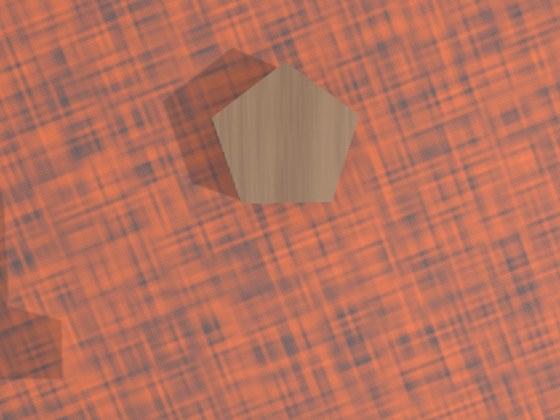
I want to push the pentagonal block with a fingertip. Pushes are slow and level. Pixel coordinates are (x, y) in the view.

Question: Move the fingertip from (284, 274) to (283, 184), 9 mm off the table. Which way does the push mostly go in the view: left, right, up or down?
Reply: up

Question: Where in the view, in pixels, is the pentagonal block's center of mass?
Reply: (283, 140)

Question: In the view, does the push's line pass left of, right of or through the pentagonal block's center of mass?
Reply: Through it

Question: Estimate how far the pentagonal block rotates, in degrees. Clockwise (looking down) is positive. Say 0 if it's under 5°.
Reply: 0
